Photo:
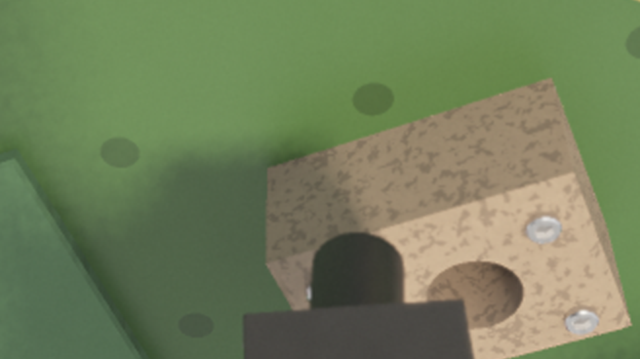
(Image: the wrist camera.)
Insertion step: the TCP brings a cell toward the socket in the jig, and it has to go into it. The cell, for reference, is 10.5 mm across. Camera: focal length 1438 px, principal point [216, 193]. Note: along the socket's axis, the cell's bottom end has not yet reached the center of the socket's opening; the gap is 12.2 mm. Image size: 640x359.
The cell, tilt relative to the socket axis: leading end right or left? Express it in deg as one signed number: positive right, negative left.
2.5

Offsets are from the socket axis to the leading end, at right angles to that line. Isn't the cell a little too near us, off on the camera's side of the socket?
Yes

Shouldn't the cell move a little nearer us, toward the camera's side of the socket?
No

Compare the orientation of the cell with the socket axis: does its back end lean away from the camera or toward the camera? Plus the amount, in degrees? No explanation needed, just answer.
4.4° toward

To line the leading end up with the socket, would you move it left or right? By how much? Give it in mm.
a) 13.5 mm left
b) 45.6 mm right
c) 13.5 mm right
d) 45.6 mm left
c

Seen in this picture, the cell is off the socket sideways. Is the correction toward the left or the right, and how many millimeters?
Toward the right, 13.5 mm
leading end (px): [357, 265]
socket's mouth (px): [474, 295]
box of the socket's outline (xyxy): [426, 260, 523, 329]
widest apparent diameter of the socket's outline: 98 px
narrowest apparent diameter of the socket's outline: 67 px
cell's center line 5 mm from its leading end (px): [357, 294]
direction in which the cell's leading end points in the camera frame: [0.09, -0.60, 0.79]
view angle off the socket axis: 45.8°
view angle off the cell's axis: 40.1°
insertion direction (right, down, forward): [0.04, -0.66, 0.75]
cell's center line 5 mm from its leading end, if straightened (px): [359, 297]
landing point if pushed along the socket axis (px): [354, 194]
